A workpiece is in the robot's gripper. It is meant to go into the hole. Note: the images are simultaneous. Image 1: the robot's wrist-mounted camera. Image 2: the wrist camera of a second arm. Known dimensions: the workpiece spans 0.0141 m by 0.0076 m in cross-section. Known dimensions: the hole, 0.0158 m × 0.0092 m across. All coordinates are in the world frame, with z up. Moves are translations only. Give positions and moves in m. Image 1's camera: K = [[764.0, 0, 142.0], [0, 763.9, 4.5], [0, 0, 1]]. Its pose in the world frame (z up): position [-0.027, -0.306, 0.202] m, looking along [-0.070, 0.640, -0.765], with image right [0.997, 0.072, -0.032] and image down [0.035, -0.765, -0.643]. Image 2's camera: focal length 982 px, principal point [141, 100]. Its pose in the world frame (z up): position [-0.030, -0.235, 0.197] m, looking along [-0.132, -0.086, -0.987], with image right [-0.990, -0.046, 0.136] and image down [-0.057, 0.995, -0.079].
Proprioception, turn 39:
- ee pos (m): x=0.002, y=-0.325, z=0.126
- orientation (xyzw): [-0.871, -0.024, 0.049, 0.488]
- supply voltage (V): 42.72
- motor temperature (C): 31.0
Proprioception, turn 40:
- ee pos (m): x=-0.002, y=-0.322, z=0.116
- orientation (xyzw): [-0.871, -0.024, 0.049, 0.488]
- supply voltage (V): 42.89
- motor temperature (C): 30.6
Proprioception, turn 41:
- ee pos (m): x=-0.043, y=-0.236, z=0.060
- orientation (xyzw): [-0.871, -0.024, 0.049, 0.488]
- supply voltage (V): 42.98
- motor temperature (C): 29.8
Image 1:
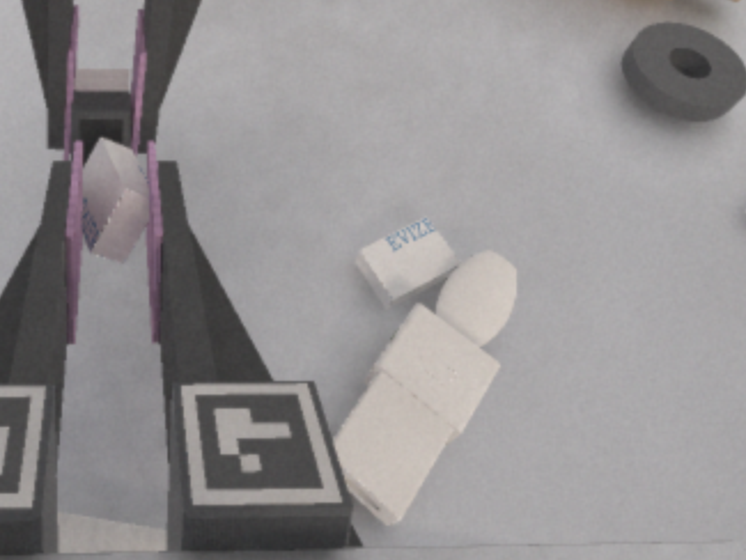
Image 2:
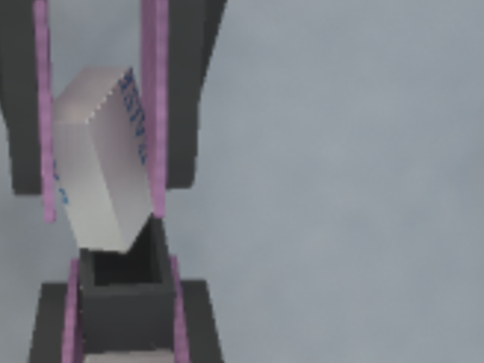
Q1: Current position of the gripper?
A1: x=-0.043, y=-0.236, z=0.060
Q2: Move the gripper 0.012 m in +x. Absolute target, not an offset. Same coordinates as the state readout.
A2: x=-0.031, y=-0.236, z=0.060
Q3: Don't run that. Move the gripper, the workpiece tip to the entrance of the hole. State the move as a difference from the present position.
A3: x=0.000, y=0.004, z=0.000
